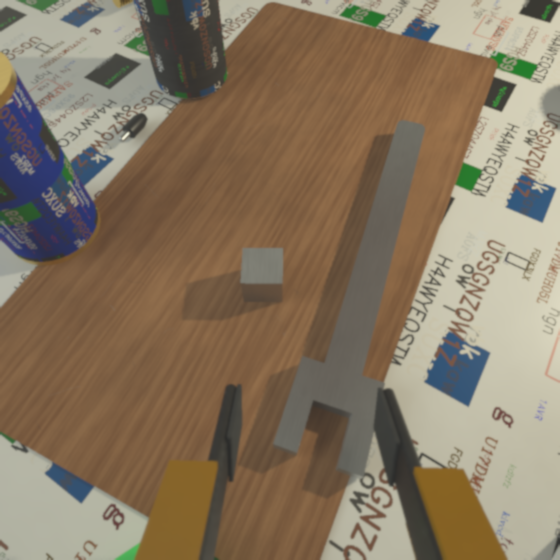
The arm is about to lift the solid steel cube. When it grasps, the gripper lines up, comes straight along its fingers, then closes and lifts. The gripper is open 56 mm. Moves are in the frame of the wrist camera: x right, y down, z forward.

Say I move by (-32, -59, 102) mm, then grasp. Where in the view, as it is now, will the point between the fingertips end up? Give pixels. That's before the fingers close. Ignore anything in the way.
(249, 270)

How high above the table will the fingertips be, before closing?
17 mm

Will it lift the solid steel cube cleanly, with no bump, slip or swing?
Yes.
